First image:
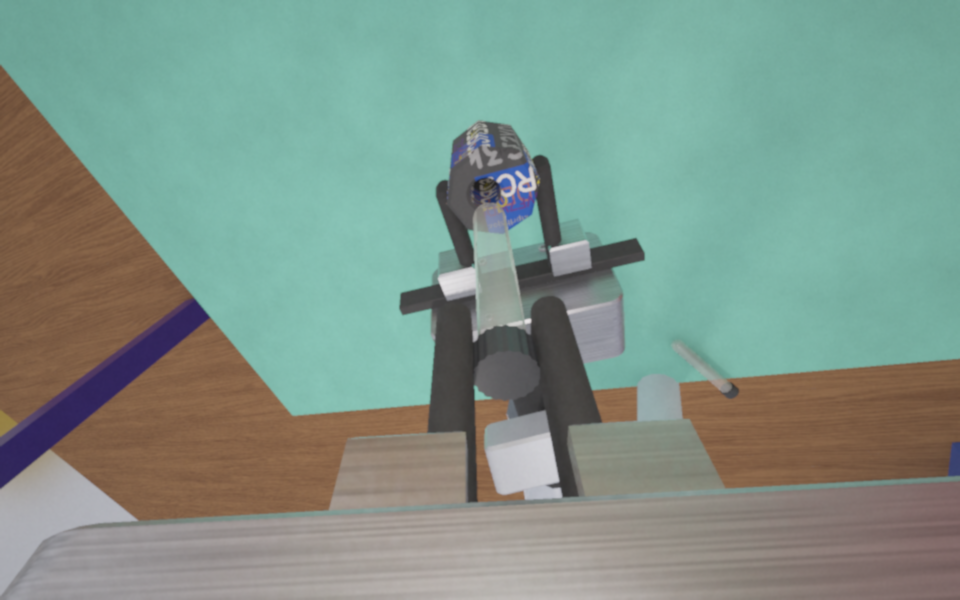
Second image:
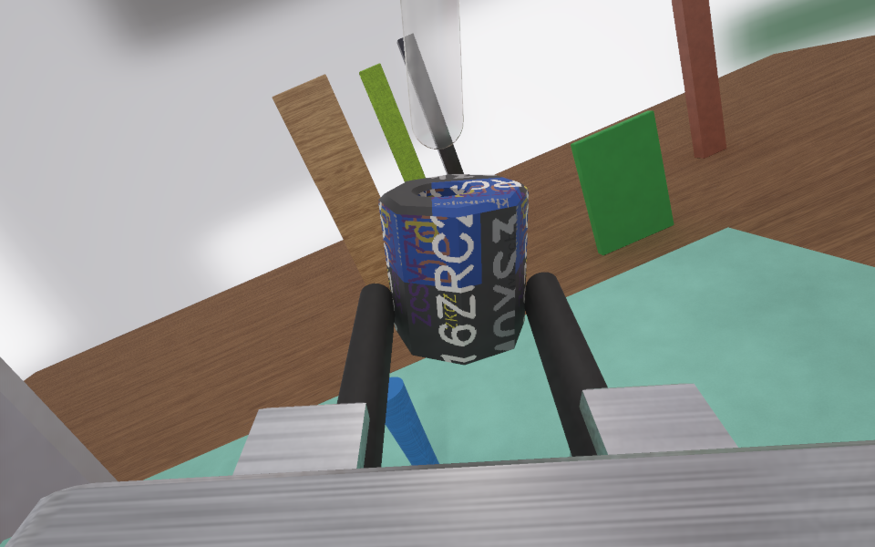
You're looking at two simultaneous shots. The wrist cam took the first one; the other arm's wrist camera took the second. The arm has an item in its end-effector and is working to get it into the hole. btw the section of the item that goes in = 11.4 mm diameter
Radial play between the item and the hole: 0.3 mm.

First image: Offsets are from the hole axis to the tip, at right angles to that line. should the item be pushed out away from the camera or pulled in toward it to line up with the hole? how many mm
pulled in toward the camera, 3.1 mm

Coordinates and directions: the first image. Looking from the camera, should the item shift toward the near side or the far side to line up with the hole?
Near side

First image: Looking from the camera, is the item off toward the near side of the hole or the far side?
Far side
